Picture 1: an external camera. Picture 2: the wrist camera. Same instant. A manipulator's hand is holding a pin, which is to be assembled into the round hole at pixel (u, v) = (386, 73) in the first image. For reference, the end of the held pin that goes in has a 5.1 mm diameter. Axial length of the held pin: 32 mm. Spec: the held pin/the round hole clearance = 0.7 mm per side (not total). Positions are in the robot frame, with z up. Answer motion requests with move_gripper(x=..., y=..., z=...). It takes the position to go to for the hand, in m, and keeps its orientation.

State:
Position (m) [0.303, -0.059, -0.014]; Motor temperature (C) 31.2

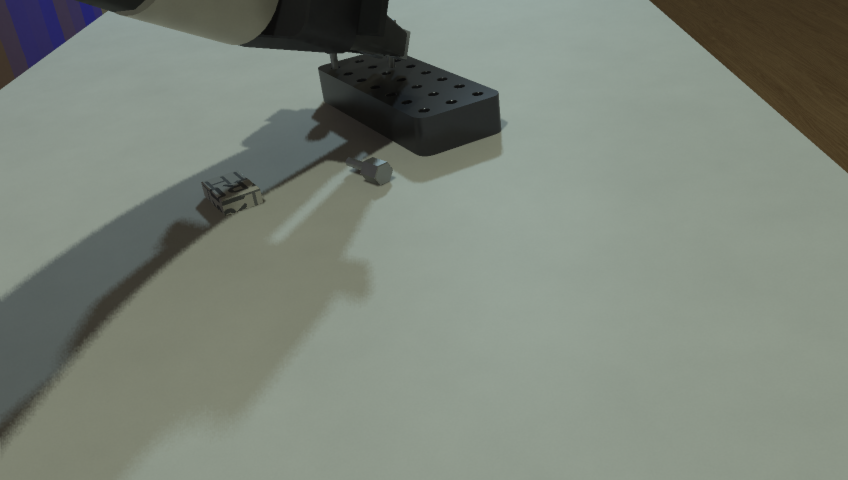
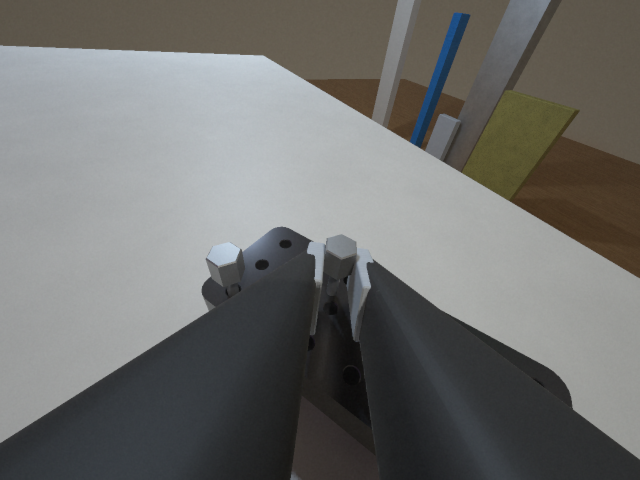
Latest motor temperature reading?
31.2 C
